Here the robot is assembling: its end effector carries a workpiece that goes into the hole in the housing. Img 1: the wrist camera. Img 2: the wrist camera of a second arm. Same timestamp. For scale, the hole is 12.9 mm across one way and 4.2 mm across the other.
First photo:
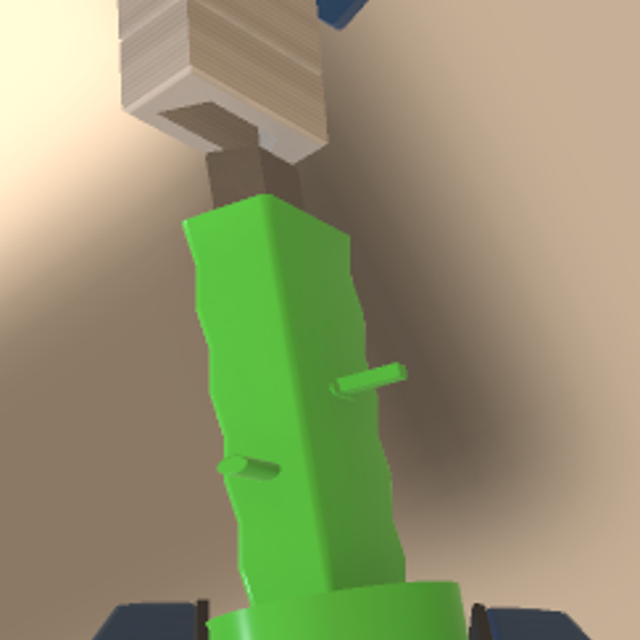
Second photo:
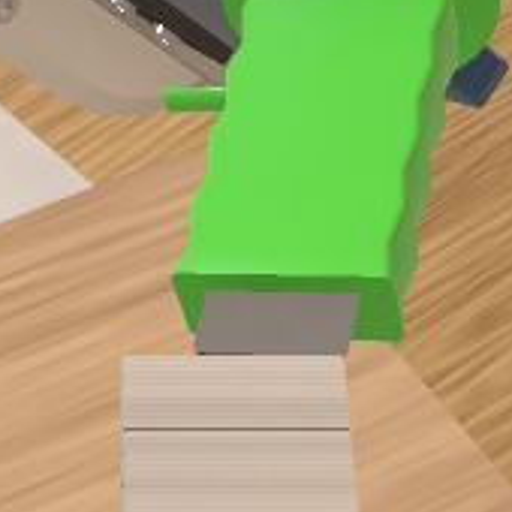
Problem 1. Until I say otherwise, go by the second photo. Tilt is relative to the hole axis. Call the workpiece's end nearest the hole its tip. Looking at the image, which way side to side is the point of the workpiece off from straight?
Left

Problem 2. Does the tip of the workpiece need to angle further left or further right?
Further right

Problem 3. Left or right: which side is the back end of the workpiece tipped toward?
Right

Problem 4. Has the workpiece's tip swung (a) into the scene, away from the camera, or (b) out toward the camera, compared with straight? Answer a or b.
a

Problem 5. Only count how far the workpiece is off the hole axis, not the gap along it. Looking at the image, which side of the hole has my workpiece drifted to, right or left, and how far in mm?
Right, 4 mm

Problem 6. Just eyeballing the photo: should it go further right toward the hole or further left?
It should go further left.

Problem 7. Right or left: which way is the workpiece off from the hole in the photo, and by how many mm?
Right, 4 mm
